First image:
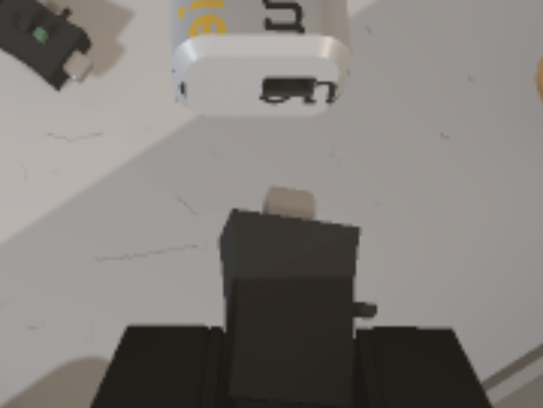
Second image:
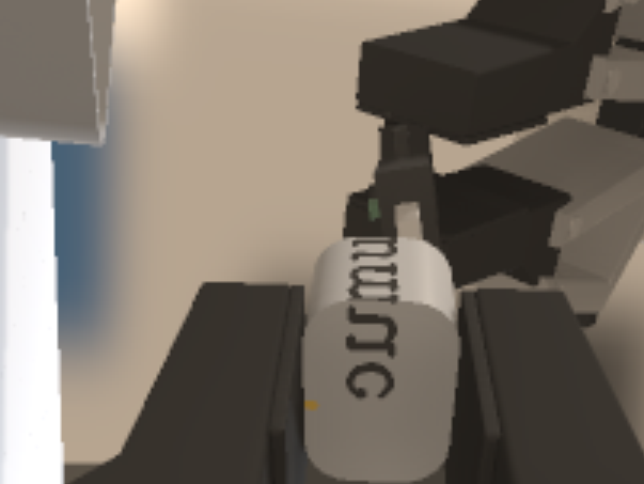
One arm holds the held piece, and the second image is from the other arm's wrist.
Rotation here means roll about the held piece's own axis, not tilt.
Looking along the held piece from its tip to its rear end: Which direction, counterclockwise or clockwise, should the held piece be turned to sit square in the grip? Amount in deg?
Clockwise, 15°
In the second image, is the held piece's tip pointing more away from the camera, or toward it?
Toward
